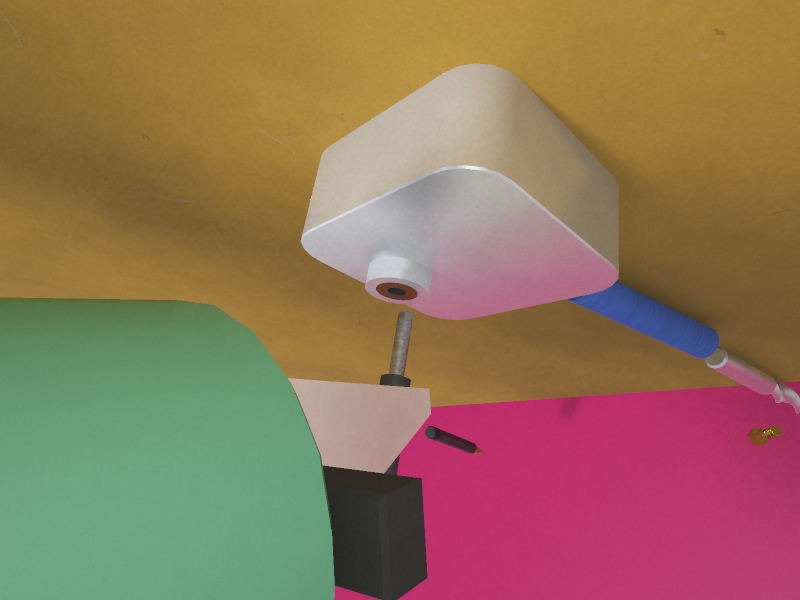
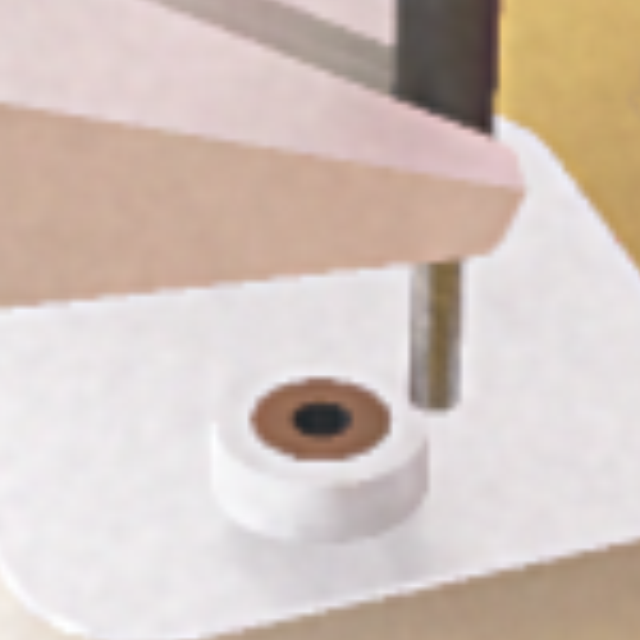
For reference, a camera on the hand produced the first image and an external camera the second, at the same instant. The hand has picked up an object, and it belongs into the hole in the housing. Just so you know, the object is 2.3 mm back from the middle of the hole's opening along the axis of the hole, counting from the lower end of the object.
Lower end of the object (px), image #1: (406, 312)
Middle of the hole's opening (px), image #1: (396, 291)
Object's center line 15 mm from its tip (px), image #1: (397, 367)
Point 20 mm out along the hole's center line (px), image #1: (384, 367)
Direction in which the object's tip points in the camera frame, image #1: [0.15, -0.92, 0.36]
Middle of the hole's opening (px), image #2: (321, 420)
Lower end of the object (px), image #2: (433, 403)
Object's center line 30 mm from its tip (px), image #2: (445, 70)
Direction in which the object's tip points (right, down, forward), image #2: [-0.03, 0.83, 0.56]
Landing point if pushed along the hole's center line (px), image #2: (432, 427)
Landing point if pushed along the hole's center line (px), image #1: (407, 304)
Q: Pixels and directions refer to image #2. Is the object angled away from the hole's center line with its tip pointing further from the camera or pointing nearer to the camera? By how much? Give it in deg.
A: Further, 1°
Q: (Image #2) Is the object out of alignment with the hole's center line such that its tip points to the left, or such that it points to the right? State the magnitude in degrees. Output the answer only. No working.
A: 0°
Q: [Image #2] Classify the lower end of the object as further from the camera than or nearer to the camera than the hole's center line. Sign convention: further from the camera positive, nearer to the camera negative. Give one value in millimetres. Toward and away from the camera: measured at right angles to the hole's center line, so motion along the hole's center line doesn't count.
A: -0.7
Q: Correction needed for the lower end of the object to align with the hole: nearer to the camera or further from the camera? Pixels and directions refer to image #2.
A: Further
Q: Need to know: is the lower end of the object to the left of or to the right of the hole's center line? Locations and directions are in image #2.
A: Right
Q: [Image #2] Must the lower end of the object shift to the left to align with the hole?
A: Yes
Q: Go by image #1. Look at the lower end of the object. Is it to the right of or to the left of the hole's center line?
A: Right
